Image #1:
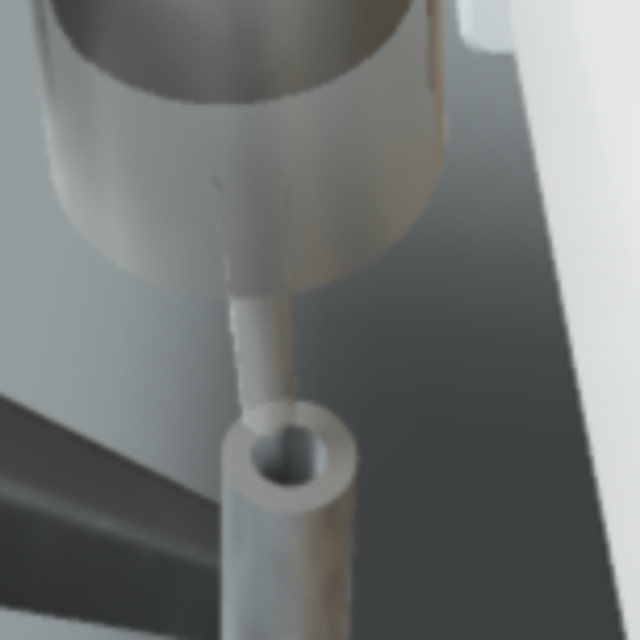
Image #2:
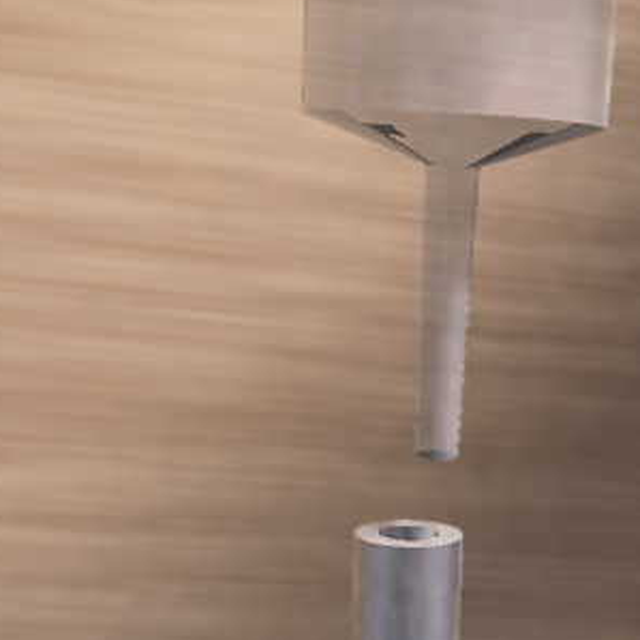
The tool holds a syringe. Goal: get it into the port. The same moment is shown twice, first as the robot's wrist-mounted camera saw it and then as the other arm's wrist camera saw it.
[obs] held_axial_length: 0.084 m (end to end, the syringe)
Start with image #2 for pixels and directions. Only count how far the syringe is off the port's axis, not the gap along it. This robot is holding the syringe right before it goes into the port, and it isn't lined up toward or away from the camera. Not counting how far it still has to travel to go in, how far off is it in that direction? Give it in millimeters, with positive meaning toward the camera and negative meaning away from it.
+0.8 mm

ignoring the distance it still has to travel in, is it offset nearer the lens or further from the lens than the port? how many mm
nearer the lens, 0.8 mm

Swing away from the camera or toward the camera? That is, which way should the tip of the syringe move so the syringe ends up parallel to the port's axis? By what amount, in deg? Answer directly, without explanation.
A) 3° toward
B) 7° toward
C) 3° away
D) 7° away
A

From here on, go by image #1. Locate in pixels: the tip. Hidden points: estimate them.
(269, 414)

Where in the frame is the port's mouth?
(289, 455)

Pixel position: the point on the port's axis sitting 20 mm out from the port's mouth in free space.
(294, 238)

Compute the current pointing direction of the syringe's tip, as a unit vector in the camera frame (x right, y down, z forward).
[0.06, 0.77, 0.64]

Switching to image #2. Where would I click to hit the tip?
(436, 455)

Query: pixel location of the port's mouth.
(408, 533)

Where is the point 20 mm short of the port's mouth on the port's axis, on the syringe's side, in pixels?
(417, 263)

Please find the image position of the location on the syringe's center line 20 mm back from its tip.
(451, 177)

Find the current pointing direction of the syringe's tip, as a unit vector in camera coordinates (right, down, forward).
[-0.05, 0.98, 0.20]

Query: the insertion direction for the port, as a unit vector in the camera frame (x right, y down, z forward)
[-0.04, 0.99, 0.14]

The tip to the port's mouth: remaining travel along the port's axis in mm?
6.1 mm

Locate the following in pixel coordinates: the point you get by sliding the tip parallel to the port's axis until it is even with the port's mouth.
(433, 536)

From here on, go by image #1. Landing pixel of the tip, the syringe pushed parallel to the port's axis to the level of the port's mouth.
(268, 477)

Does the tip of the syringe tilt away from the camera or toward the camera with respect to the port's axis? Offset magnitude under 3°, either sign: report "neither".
neither
